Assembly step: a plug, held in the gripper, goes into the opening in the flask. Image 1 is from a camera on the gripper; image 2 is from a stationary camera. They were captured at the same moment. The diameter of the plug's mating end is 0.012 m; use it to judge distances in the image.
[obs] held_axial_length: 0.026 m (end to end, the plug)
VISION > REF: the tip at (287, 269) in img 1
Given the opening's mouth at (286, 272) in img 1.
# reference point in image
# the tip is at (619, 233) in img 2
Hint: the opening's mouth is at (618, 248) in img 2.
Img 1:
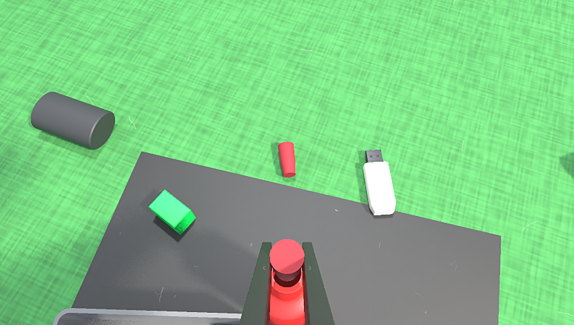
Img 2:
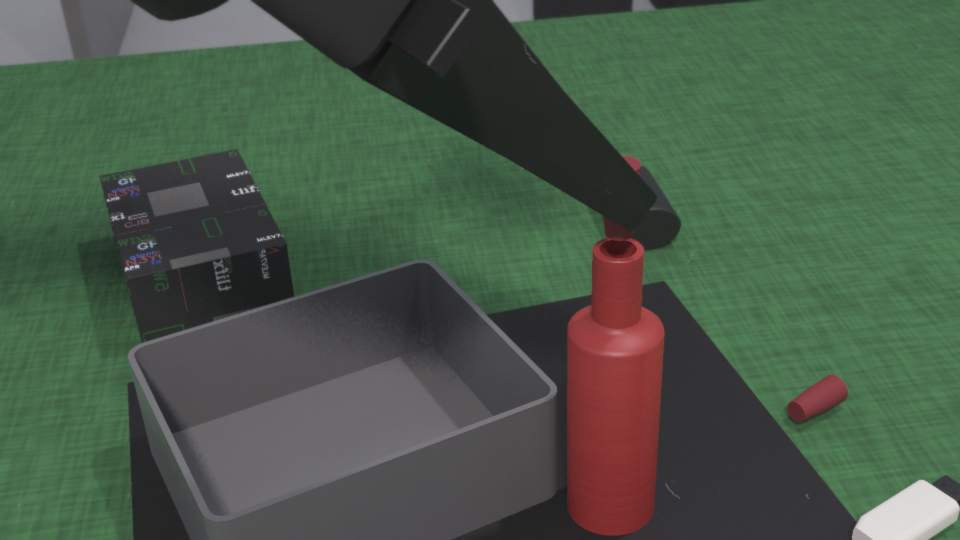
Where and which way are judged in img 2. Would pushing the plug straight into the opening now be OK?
Yes. It's lined up and straight, so push it straight in.
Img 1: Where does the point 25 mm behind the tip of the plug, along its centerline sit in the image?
(287, 256)
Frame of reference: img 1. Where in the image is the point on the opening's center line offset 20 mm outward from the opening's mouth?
(286, 263)
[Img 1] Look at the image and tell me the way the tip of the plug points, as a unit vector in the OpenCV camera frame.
[0.00, 0.43, 0.91]
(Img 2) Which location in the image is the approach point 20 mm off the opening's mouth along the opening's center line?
(619, 196)
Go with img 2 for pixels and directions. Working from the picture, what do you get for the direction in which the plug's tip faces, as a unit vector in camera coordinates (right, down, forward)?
[0.03, 0.85, 0.53]
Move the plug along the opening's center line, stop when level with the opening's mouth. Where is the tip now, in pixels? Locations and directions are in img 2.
(618, 248)
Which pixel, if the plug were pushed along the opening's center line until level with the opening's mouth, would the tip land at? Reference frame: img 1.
(287, 272)
